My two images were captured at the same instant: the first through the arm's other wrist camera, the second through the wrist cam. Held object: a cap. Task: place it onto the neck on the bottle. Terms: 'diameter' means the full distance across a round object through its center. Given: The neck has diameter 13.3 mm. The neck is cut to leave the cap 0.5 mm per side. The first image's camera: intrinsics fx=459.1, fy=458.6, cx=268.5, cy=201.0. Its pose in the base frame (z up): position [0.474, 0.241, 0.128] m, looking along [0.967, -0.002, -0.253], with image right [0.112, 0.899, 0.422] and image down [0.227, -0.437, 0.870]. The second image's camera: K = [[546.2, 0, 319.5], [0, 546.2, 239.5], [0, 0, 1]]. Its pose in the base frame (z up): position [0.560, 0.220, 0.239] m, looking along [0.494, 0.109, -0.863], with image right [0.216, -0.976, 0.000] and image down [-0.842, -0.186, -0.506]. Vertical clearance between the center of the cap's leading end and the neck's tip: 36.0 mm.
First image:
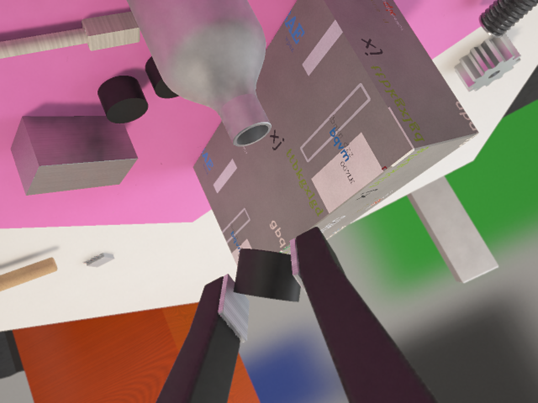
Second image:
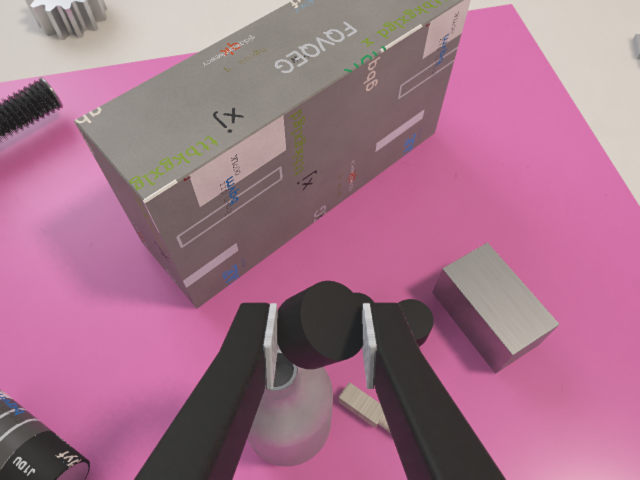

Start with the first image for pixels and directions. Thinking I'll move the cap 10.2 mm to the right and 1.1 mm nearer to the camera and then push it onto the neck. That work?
No. Swing the cap's rear end 33.9° to the right and 3.0° nearer to the camera, pivoting on its leading end. Then make that move, and push it straight on.
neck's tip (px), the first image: [252, 135]
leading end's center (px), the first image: [272, 253]
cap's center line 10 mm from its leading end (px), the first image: [267, 287]
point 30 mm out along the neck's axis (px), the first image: [294, 219]
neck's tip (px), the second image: [276, 369]
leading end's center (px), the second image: [306, 331]
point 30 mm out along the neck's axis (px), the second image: [268, 335]
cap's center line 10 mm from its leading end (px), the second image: [328, 322]
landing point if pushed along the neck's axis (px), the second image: [309, 373]
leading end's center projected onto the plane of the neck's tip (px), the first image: [223, 150]
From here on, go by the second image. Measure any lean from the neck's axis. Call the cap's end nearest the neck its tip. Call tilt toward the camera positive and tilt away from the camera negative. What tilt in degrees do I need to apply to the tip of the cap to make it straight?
+11.7°
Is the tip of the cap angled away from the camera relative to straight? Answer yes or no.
yes
